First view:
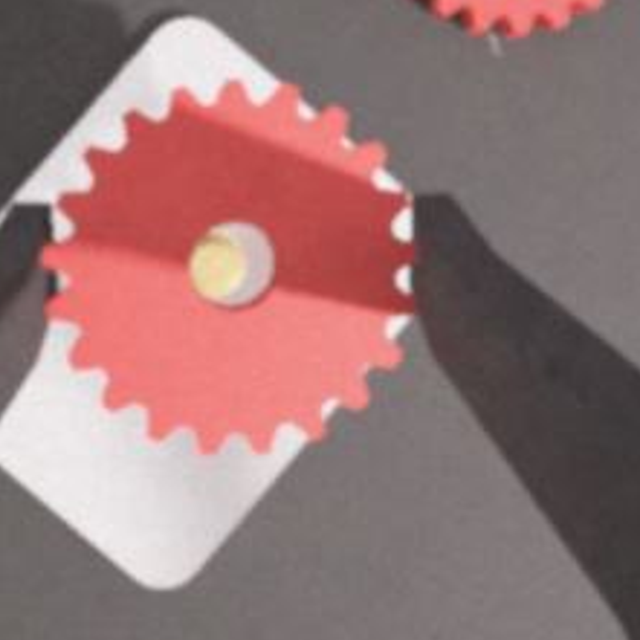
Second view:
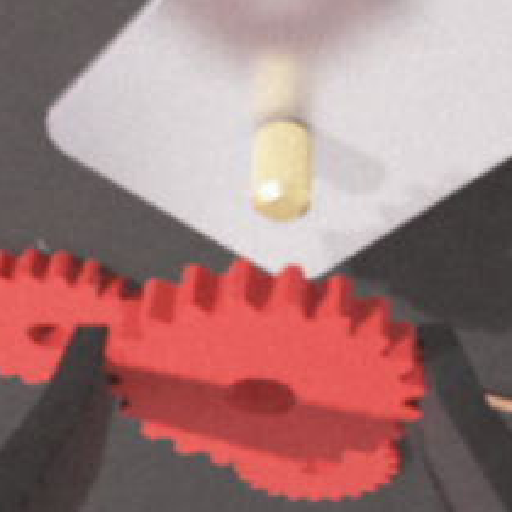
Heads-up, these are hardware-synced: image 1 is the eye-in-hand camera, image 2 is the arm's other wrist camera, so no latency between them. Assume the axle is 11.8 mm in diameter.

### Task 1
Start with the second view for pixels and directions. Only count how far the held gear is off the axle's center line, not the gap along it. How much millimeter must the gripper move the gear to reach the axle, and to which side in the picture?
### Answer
1.9 mm to the right

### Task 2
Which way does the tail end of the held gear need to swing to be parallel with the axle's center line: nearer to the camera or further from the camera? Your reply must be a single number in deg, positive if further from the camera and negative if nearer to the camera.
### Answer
1.2

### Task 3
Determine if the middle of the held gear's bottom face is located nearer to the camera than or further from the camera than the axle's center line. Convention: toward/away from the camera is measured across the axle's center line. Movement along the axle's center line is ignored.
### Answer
further

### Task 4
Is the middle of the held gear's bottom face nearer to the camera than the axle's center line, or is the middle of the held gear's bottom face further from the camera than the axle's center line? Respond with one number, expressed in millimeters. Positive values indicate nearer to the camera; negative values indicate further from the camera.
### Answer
-3.1

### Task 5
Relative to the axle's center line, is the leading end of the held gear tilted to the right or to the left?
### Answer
right

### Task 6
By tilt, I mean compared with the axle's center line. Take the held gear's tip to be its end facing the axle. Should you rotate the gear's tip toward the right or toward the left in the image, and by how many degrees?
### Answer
Toward the left, 2.7°
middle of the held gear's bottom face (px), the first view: (230,262)
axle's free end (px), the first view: (214,266)
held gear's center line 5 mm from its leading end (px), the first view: (233,266)
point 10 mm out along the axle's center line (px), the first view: (215,270)
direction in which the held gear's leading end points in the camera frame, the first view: [-0.07, 0.00, 1.00]
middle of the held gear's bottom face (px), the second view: (265,360)
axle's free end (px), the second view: (281,210)
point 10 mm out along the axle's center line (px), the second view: (279,250)
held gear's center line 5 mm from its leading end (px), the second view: (262,383)
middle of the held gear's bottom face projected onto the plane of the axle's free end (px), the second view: (270,220)
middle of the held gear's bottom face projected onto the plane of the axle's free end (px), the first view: (224,248)

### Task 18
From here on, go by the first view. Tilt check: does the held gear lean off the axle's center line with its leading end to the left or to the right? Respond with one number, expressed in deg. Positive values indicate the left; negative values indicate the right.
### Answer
2.7

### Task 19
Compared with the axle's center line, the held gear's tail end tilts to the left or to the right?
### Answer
right

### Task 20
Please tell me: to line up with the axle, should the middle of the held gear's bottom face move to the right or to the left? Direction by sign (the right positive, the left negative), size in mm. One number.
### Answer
-1.9

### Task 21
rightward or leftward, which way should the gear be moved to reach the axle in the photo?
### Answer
leftward
